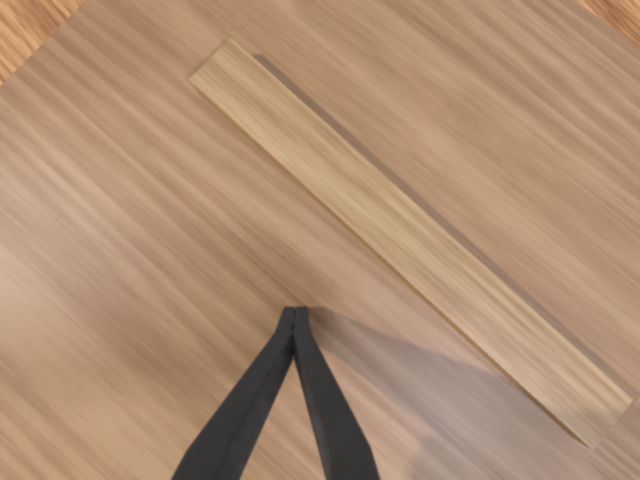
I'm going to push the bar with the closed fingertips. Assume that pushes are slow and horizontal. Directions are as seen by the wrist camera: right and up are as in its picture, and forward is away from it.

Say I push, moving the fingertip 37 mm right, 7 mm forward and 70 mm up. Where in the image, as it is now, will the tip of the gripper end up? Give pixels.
[373, 172]

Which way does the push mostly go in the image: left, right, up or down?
up

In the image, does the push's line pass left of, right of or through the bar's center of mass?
Left of it

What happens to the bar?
It slides, and turns clockwise by about 15° (seen from above).

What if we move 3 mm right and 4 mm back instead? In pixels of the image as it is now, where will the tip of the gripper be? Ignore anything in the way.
[301, 320]

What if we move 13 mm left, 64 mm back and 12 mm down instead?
[234, 412]

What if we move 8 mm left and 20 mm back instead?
[272, 329]

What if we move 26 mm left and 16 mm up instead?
[240, 285]
